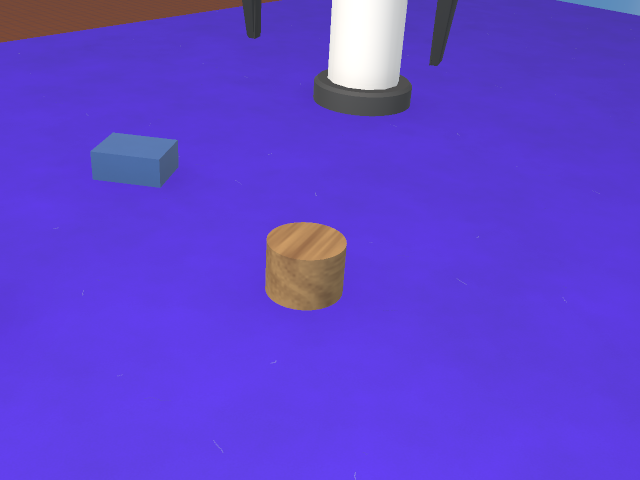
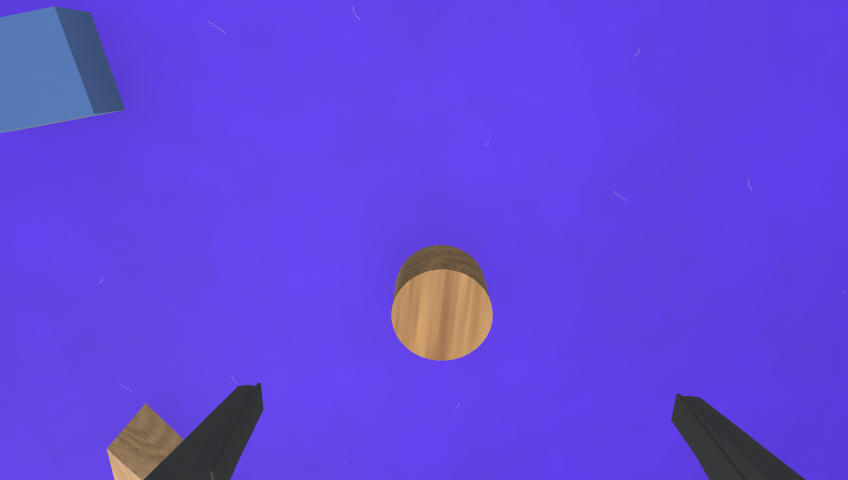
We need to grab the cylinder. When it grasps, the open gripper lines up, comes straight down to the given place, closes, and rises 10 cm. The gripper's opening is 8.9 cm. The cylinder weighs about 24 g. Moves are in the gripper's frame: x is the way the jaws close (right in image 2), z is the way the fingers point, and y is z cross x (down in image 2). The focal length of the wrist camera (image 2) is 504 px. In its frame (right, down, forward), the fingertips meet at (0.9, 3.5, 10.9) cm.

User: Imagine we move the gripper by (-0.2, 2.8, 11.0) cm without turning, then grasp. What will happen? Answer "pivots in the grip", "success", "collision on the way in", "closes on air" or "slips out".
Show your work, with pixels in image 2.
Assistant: Open fingertips: (341, 296) and (543, 301)
Their height above the table: 1.2 cm
Way in: clear.
The fingers overlap it by 1.7 cm from their tips.
Width at the pads: 4.0 cm
Once gripped, the pads press on it head-on.
Weight: about 24 g
Center of mass: (441, 300), 0.0 cm horizontally from the middle of where it's gripped
The pads can hold that.
Answer: success
